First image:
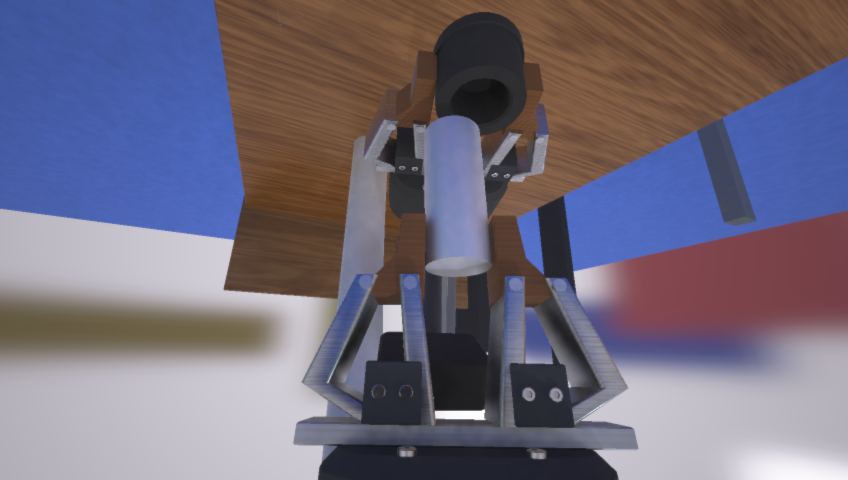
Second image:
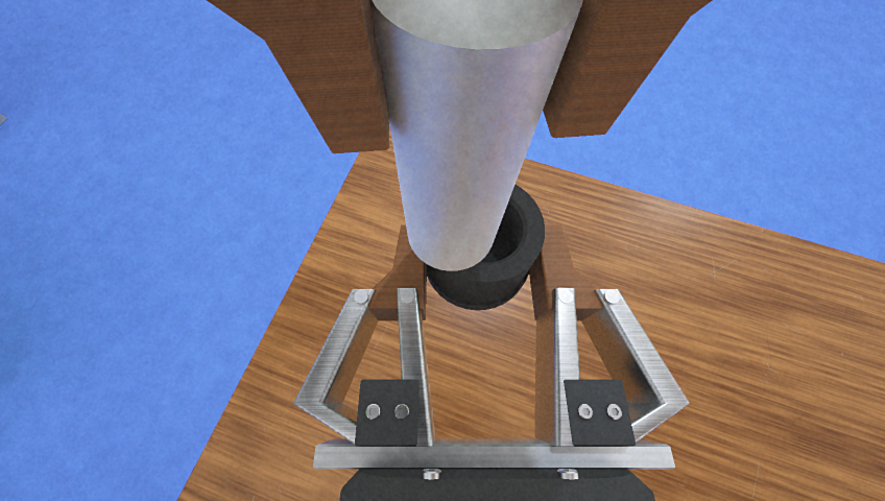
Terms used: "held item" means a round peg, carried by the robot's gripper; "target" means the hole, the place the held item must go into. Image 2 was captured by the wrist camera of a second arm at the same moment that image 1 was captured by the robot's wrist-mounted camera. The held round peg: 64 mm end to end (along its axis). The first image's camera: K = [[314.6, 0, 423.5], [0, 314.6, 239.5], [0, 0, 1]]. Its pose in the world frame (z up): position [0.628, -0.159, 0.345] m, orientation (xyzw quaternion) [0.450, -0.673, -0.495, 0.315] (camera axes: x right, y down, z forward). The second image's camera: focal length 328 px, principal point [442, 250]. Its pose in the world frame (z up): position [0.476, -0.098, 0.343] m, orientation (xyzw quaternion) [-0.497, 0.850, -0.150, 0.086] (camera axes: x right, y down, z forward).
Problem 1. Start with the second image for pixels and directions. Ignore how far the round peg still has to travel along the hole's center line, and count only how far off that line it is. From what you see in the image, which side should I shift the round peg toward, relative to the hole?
The right
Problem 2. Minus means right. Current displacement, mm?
10 mm
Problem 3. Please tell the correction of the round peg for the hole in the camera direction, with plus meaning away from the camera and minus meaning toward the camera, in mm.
+10 mm
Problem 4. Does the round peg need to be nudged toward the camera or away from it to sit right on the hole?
Away from it
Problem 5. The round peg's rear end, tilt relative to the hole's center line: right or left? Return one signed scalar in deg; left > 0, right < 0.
-1.2
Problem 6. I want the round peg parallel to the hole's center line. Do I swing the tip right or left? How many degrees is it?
1.2° right
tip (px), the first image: [451, 136]
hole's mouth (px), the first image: [480, 105]
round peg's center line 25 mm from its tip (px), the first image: [454, 181]
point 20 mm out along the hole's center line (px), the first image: [482, 140]
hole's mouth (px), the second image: [484, 224]
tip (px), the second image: [450, 230]
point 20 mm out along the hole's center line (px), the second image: [492, 190]
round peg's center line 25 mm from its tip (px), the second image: [455, 179]
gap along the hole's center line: 12 mm
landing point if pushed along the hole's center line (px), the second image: [450, 247]
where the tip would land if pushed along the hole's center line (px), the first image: [451, 116]
